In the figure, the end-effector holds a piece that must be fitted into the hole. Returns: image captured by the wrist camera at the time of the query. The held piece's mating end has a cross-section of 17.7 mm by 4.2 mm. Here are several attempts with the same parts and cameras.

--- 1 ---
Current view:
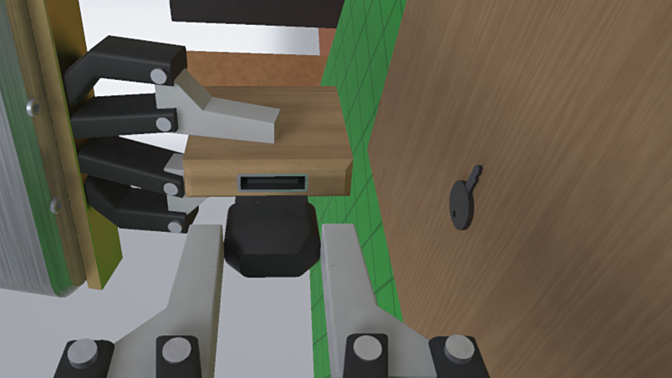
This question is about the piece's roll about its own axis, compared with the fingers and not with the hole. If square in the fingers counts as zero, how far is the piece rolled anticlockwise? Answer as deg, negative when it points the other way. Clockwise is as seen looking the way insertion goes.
0
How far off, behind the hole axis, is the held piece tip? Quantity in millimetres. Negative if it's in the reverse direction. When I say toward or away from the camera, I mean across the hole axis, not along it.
-6.3
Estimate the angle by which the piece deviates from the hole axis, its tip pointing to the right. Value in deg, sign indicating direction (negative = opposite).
0
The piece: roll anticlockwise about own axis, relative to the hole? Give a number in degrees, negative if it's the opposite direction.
0
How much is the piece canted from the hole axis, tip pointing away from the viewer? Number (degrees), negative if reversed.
+8
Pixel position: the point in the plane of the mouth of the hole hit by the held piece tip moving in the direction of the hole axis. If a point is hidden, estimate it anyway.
(271, 164)

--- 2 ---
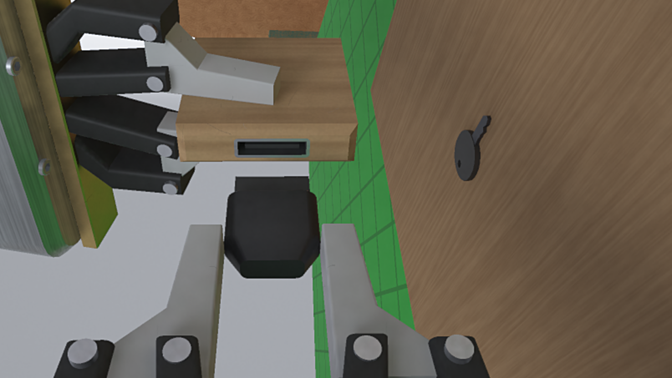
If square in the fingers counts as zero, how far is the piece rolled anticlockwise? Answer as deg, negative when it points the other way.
0
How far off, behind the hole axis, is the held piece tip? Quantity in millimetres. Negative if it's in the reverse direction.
0.0
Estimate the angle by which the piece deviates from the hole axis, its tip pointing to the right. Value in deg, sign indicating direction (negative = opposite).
0
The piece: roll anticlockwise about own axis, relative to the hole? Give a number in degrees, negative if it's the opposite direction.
0
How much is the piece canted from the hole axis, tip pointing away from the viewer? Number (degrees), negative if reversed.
0
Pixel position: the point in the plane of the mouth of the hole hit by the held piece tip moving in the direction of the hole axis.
(272, 148)

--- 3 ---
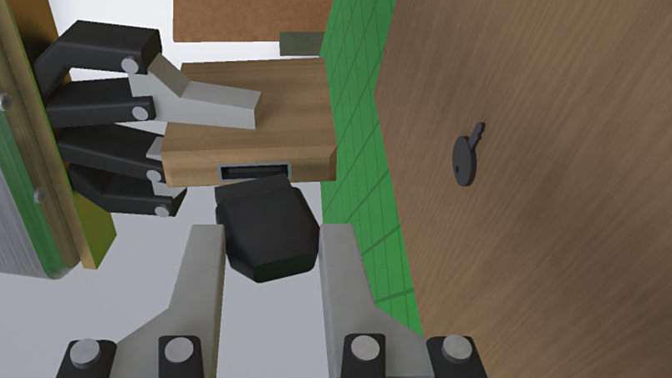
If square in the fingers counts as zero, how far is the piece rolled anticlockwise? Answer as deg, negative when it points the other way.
0
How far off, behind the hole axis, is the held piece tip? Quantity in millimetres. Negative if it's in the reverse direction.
-7.6
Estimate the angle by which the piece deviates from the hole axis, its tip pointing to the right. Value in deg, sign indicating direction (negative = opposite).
-16
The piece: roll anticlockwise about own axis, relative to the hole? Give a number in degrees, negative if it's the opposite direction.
-3
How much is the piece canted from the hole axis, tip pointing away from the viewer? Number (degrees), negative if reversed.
+2
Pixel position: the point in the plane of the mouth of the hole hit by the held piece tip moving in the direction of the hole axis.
(251, 149)

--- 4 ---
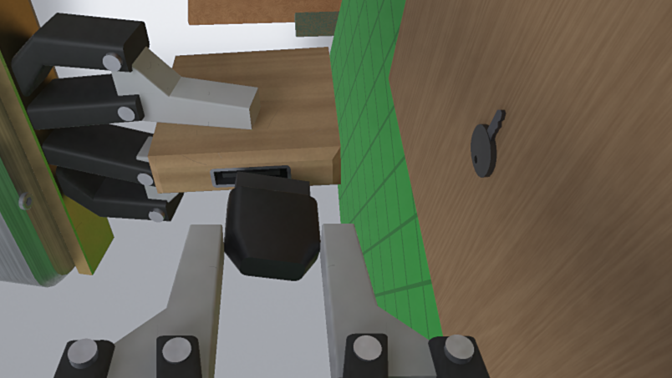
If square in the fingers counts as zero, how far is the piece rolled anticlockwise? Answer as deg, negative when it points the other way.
-11
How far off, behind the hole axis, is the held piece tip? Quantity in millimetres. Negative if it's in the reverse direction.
-0.5
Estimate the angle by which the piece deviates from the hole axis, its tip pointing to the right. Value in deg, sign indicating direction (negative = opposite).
-1
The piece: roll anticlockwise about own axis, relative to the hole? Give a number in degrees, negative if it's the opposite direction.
-15
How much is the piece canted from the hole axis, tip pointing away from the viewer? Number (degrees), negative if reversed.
+2
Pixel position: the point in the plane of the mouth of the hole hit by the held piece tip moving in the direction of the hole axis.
(272, 175)

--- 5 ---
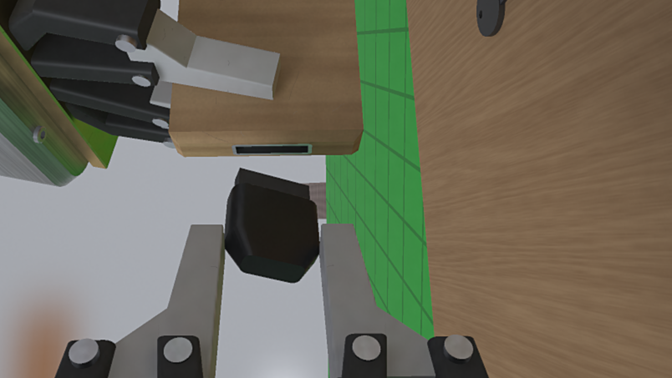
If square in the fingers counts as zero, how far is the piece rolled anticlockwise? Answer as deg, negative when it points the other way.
-19
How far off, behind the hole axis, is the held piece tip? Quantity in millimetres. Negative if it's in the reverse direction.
0.0
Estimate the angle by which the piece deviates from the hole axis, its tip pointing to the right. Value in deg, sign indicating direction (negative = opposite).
0
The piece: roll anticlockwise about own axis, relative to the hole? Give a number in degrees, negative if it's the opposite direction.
-21
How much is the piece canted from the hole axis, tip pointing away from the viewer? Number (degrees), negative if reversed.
+28
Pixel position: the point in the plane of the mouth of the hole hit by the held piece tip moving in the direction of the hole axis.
(272, 149)

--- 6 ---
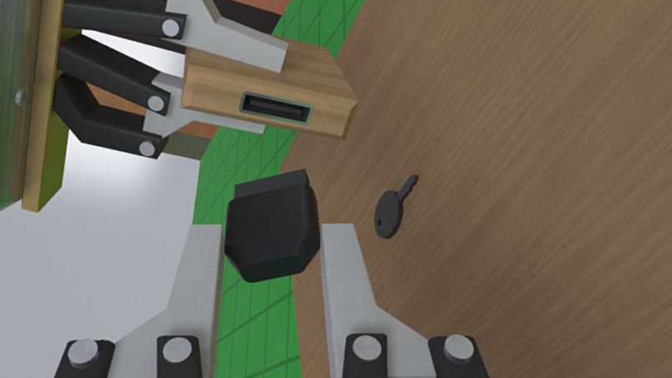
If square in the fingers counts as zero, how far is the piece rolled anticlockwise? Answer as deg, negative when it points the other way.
+17
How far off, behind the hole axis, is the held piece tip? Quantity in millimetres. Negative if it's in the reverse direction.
+9.1
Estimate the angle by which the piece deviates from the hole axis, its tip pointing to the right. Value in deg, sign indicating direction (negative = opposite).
+8
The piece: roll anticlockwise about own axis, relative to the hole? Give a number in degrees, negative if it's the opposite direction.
+32
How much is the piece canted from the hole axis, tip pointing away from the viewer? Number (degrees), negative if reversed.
-9
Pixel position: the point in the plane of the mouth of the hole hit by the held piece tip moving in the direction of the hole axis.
(264, 142)
